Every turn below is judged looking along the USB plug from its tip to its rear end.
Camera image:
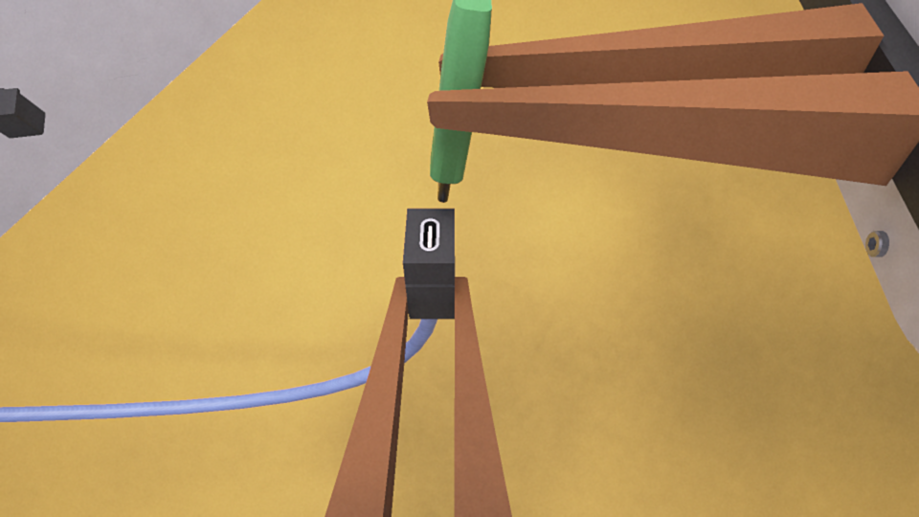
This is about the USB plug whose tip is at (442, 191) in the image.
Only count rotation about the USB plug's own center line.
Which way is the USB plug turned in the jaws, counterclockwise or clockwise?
Clockwise
